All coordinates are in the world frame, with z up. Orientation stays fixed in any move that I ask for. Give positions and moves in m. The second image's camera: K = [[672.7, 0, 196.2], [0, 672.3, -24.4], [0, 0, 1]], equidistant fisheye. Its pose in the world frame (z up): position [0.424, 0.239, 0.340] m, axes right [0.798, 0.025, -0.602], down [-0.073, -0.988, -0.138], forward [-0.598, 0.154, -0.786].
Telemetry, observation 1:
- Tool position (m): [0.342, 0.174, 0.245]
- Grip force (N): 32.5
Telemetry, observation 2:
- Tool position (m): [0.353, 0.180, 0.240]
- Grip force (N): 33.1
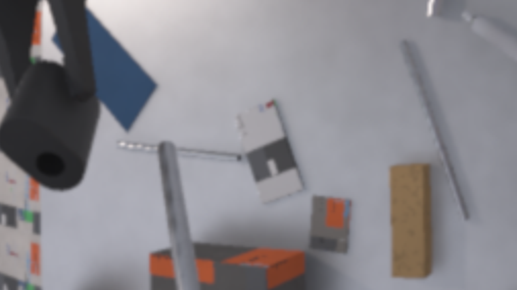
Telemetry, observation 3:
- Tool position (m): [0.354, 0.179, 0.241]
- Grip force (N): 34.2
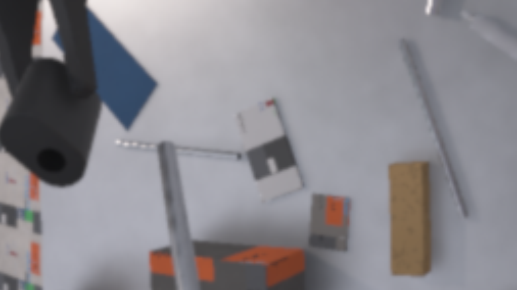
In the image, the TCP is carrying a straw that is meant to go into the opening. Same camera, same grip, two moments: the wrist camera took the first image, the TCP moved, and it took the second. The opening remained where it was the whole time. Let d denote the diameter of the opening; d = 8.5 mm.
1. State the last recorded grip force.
34.2 N

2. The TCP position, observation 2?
[0.353, 0.180, 0.240]

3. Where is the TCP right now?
[0.354, 0.179, 0.241]
